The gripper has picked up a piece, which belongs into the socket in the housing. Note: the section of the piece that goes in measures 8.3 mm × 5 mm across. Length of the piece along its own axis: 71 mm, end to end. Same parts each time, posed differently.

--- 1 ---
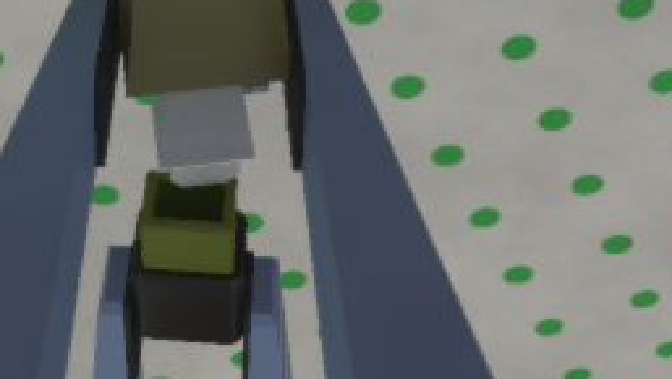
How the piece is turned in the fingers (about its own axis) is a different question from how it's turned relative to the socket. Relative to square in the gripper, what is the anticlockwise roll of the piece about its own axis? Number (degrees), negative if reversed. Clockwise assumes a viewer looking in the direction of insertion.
8

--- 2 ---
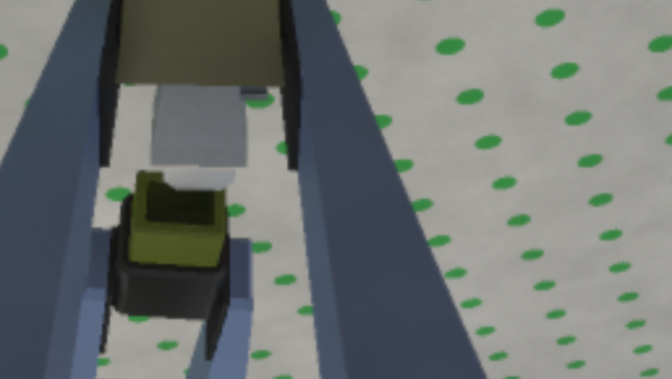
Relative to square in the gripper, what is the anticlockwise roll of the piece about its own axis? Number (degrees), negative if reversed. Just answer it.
0

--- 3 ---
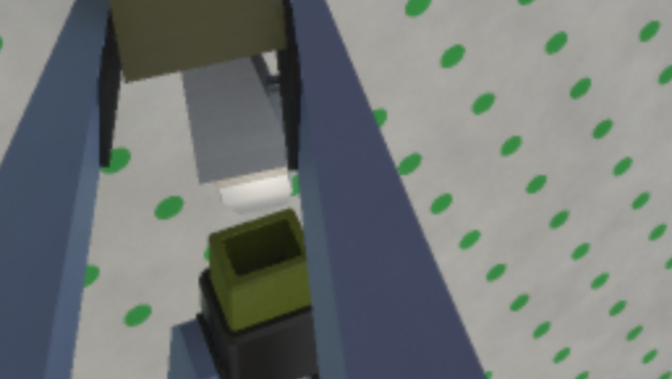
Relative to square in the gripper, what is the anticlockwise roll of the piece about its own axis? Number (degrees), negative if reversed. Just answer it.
2

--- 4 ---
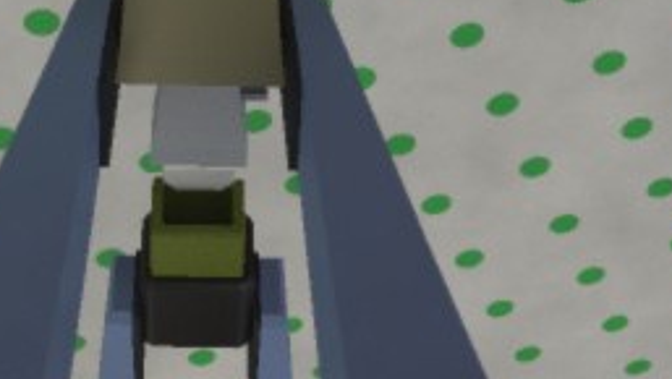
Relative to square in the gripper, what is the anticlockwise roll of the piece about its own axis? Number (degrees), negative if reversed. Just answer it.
0

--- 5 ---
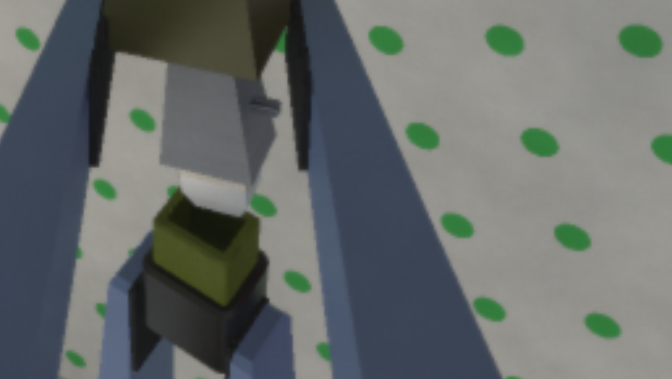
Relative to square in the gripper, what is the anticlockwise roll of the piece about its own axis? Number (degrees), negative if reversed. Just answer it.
-21

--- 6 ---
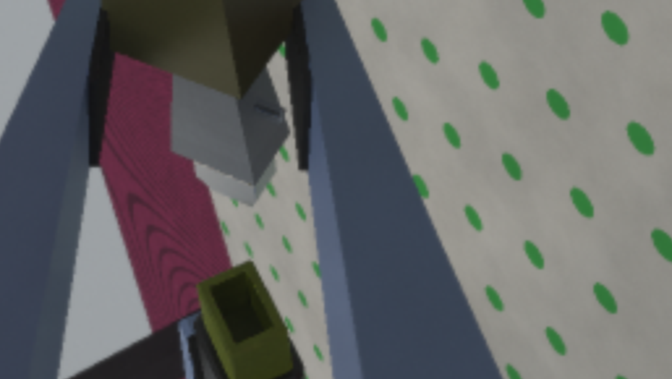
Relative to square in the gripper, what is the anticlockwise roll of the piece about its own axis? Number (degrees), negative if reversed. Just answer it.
-32

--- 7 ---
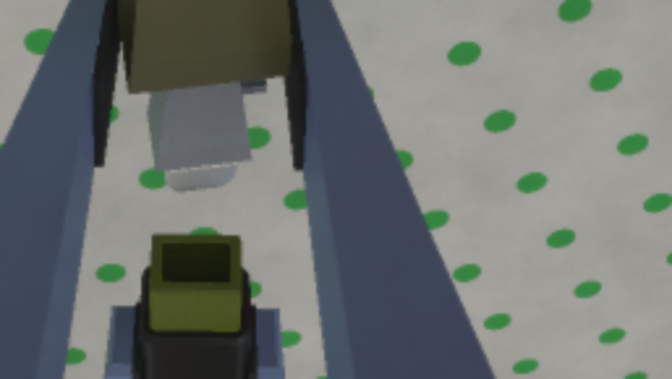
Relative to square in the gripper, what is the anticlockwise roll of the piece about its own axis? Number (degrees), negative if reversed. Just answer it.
10

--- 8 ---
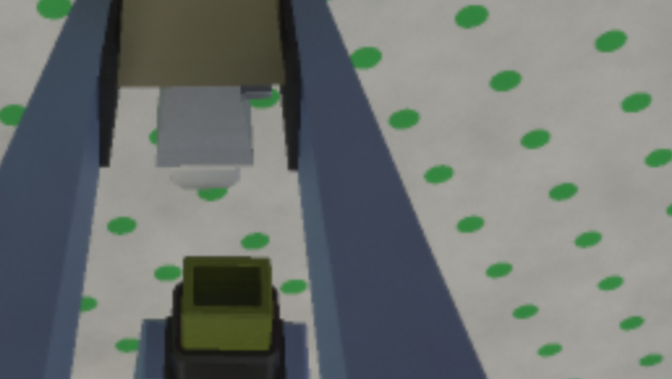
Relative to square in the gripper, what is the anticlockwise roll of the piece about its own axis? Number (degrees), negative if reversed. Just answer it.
1
